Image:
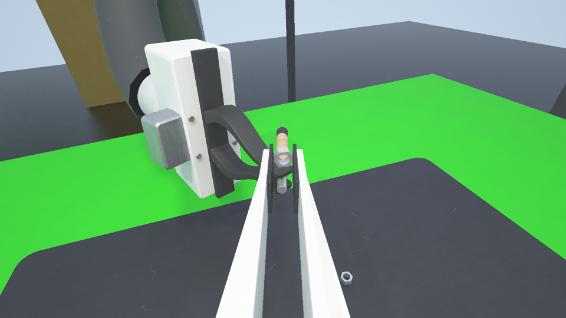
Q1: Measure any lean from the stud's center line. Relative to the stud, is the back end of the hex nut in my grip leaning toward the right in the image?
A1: Yes
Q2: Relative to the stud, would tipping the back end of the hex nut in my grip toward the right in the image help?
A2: No
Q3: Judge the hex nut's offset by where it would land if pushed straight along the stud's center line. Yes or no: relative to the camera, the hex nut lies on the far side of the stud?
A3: No
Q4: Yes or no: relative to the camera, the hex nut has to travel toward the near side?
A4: No
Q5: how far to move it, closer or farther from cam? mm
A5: farther, 26 mm
